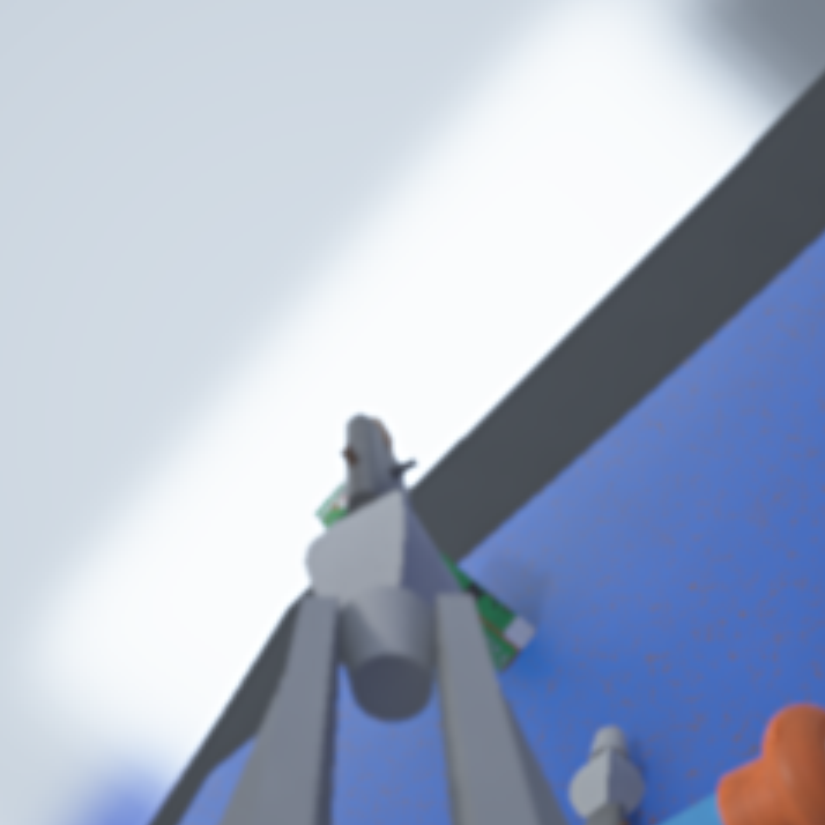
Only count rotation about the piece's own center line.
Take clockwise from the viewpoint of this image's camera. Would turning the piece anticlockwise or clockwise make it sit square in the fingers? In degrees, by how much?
30° clockwise

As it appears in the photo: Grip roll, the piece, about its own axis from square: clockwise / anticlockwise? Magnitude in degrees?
30° anticlockwise

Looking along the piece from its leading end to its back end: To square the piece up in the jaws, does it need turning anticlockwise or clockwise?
Anticlockwise

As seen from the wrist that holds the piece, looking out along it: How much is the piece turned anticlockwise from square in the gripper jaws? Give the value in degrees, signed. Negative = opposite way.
30
